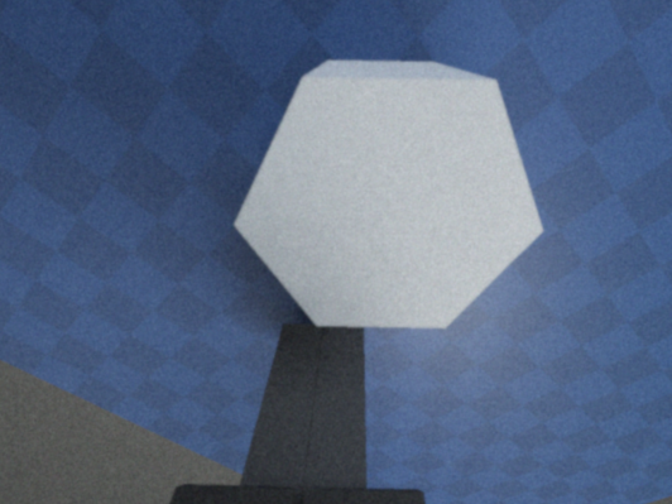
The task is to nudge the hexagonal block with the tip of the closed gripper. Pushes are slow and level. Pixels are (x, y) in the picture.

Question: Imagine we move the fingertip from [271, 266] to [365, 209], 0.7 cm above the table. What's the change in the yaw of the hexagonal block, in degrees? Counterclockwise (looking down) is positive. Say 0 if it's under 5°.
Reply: 32
